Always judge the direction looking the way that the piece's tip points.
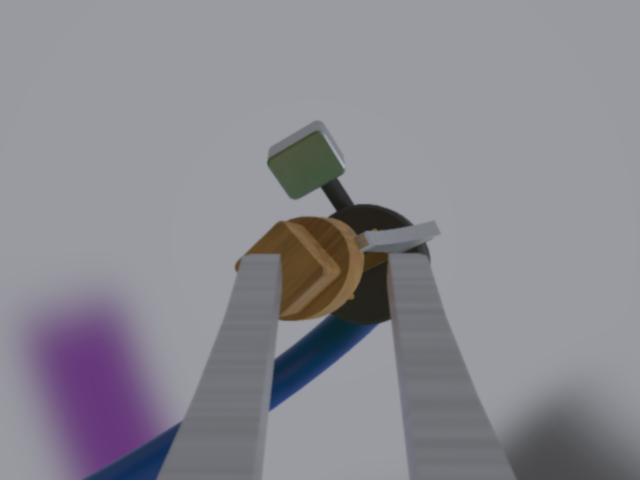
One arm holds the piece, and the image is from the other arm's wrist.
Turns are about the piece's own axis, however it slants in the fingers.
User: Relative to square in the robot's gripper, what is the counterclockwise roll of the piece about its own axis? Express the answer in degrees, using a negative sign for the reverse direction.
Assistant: -16.9

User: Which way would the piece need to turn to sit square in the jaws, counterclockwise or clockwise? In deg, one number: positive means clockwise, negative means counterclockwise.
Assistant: -16.9
